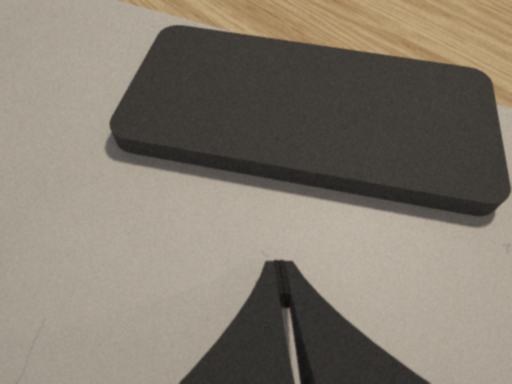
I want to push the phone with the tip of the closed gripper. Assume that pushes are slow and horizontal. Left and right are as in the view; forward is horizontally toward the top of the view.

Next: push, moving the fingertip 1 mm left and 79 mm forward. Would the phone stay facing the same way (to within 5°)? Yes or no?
No
